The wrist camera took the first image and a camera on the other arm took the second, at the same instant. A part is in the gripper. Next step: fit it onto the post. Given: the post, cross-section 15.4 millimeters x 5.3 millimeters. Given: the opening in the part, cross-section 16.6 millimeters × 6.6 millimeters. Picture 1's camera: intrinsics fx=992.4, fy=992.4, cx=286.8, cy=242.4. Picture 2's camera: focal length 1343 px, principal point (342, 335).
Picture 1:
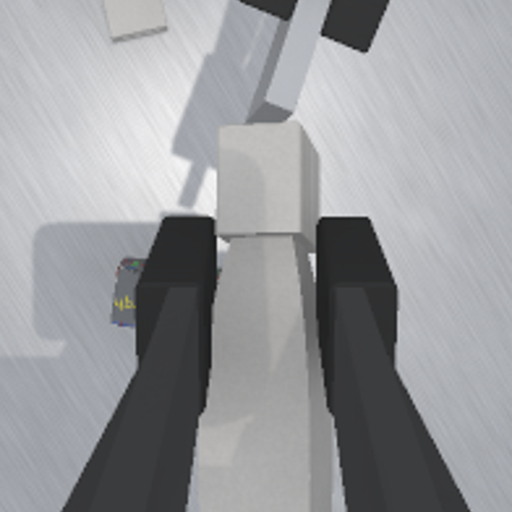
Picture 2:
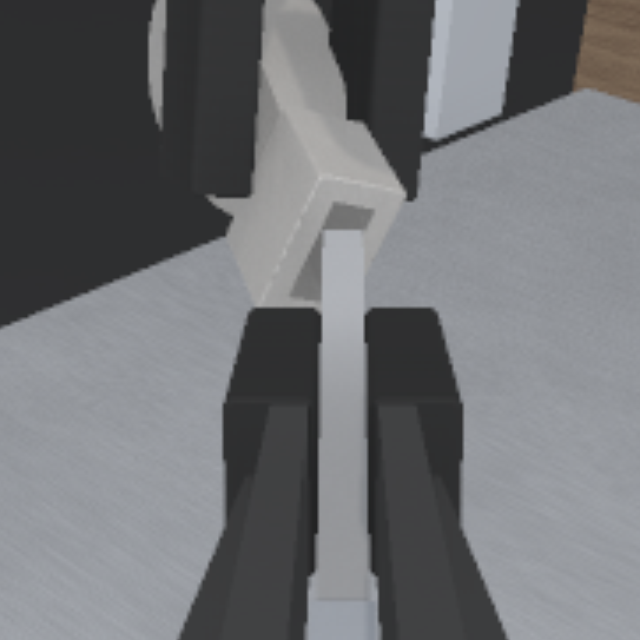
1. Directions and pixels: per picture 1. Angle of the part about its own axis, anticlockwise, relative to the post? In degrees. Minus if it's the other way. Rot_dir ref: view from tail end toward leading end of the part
+24.6
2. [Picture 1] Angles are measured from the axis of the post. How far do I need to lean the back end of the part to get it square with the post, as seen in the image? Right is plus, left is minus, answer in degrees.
-17.7°
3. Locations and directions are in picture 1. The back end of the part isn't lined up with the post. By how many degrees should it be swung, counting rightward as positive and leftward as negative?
-17.7°
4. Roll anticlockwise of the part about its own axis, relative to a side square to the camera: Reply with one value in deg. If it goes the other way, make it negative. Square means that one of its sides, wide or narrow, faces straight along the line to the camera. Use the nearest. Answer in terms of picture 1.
+10.4
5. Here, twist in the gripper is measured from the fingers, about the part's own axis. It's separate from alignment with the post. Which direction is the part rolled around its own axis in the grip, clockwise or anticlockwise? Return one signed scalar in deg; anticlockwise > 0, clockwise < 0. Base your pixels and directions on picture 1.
+10.7
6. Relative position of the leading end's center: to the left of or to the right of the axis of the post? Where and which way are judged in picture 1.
right
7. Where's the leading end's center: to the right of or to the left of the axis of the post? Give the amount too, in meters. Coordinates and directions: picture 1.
0.0017 m right
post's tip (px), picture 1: (268, 118)
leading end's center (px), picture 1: (271, 141)
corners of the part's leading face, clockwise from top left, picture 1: (215, 124), (300, 120), (320, 155), (246, 159)
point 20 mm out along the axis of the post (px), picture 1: (232, 225)
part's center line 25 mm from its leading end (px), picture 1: (271, 285)
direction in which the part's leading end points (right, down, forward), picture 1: [0.00, -0.99, 0.15]
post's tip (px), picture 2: (342, 273)
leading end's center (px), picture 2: (331, 254)
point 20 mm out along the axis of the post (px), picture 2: (342, 189)
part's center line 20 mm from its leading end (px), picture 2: (291, 175)
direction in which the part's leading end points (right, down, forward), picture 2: [0.31, 0.64, -0.71]
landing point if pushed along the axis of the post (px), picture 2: (330, 271)
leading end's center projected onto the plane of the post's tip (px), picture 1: (277, 121)
